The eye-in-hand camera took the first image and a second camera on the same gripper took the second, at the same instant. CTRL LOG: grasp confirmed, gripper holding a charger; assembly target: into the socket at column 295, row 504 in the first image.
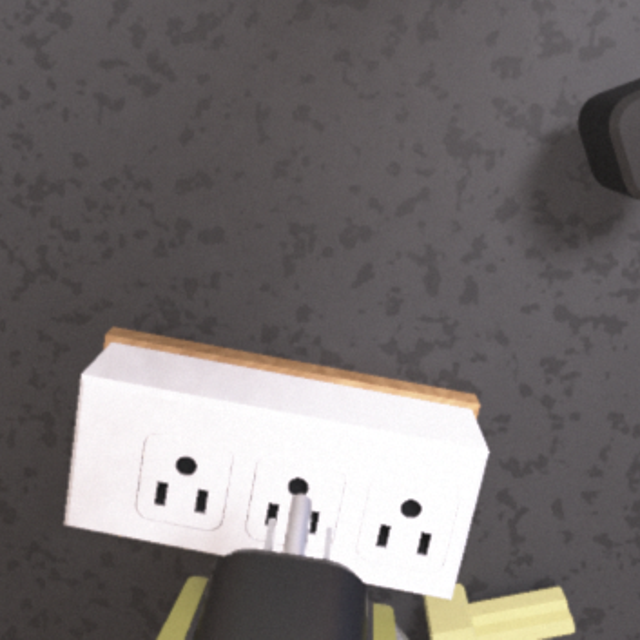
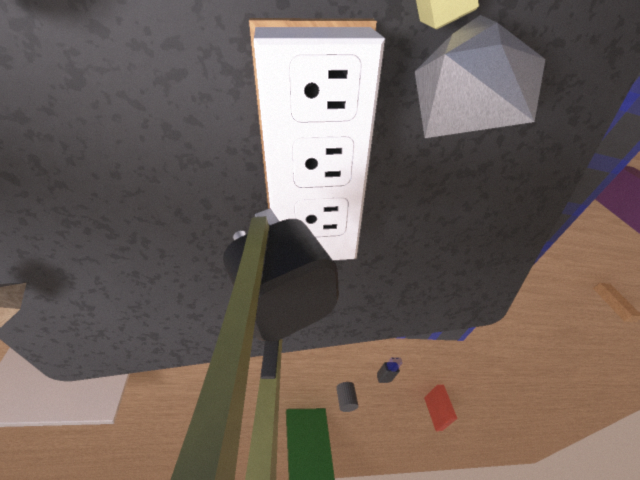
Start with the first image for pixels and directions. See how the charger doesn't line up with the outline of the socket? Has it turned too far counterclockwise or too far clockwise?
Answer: counterclockwise
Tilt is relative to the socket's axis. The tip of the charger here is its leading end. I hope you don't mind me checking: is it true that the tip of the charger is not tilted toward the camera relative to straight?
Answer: No
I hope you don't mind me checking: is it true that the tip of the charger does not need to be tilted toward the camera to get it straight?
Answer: Yes
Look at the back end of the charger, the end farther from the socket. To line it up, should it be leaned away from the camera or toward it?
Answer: Toward it
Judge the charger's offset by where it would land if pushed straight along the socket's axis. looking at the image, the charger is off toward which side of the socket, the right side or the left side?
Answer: the right side
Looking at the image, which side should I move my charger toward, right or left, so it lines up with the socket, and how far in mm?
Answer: Left, 1.9 mm
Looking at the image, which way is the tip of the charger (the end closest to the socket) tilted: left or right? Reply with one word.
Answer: right
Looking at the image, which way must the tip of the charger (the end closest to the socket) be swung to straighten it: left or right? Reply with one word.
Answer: left
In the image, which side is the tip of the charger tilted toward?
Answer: Right
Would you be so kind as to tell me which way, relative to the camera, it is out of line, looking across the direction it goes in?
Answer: Toward the camera
